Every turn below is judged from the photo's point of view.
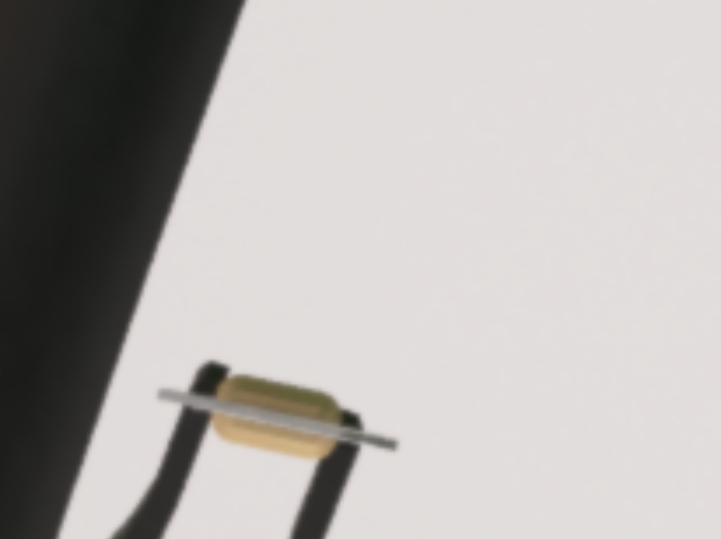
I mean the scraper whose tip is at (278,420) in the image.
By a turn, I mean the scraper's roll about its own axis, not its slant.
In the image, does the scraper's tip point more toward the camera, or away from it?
Toward

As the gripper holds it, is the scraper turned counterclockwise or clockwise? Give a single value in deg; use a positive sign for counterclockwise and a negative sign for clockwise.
8
